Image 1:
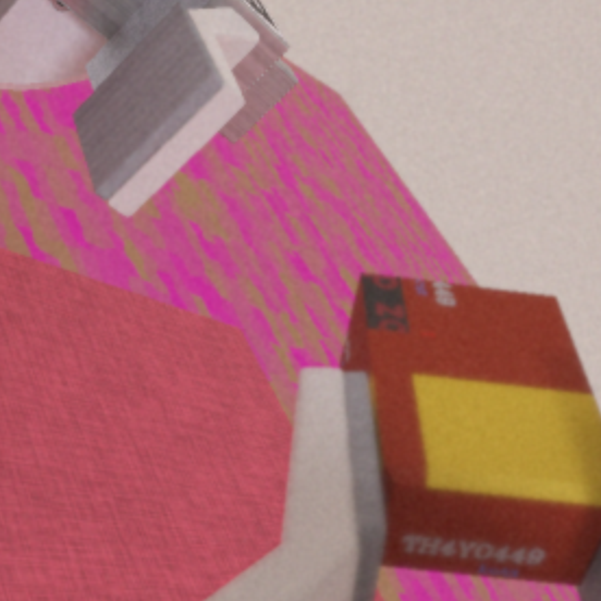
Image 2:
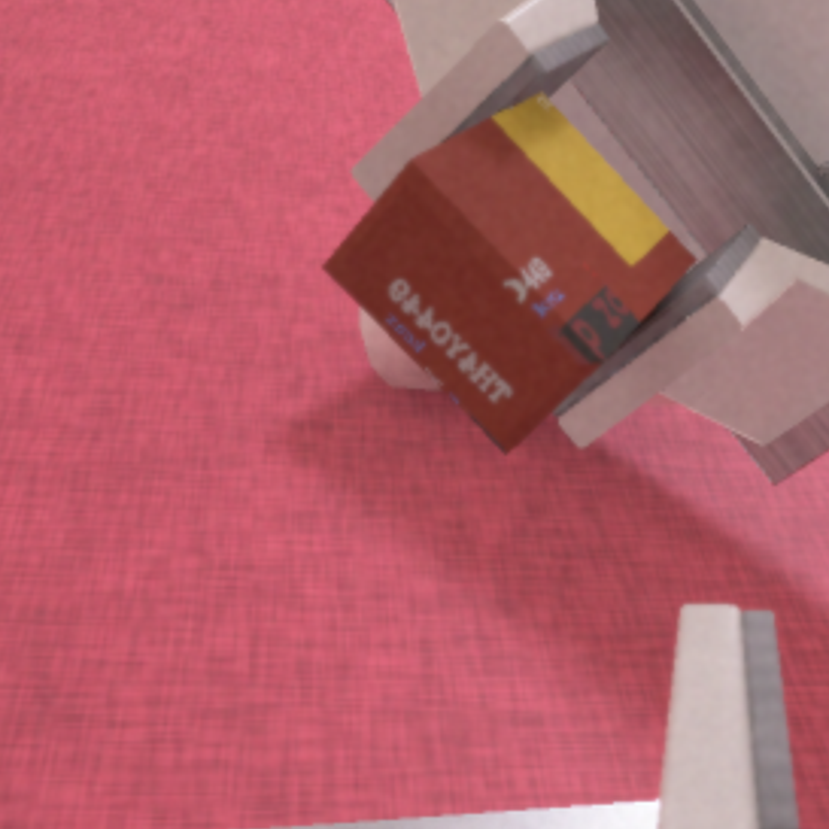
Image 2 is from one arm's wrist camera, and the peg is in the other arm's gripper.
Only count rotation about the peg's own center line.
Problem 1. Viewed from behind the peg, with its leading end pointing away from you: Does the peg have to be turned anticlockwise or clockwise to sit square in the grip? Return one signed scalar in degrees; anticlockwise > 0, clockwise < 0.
5
